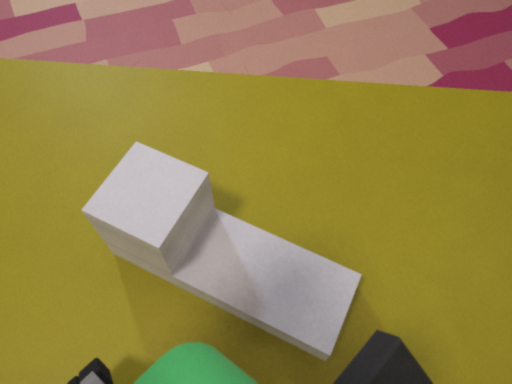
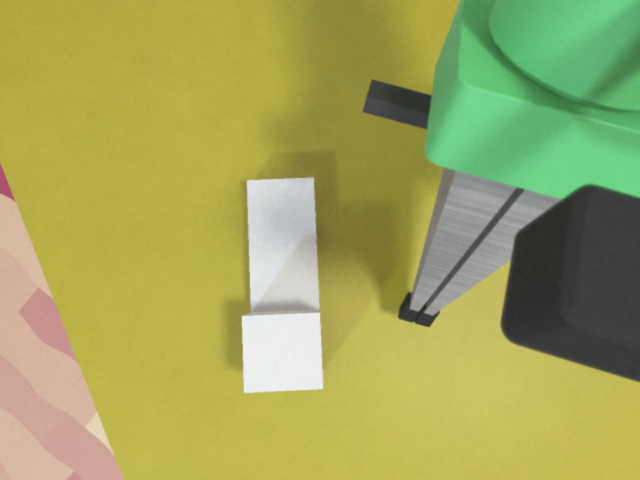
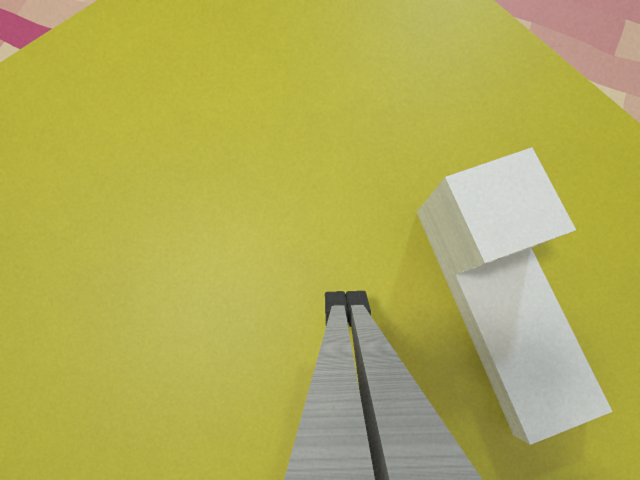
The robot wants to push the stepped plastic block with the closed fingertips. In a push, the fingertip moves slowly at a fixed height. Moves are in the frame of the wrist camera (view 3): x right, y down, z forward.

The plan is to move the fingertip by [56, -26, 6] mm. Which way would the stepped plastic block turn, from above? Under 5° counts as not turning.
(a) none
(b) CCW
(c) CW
c

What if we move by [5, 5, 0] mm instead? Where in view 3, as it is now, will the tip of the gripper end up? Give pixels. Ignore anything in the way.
[357, 309]

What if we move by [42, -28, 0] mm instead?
[445, 232]
